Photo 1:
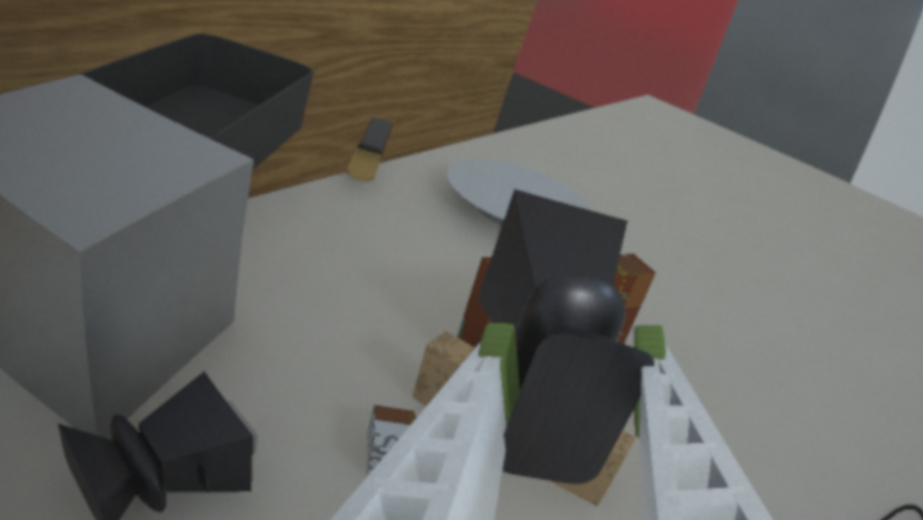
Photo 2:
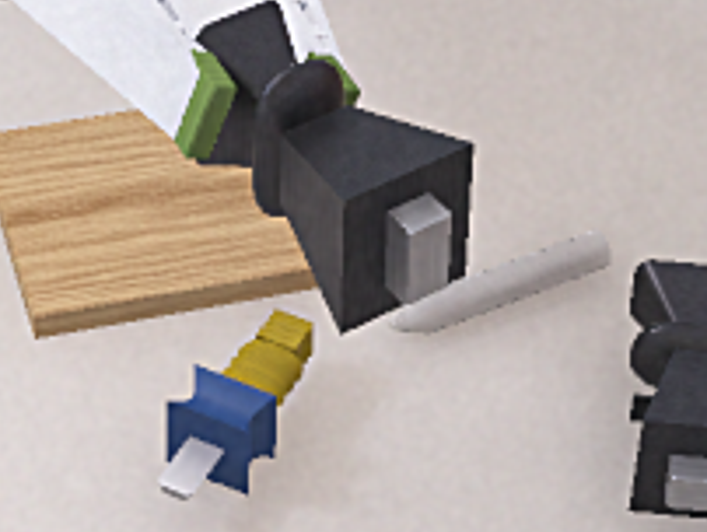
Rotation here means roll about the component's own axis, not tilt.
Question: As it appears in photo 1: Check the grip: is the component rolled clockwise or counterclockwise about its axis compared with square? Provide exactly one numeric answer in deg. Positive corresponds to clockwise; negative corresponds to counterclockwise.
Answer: +20
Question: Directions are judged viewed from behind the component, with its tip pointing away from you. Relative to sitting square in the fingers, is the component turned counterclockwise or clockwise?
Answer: clockwise
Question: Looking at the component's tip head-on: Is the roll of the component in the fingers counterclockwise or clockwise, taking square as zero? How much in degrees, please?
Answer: counterclockwise, 20°
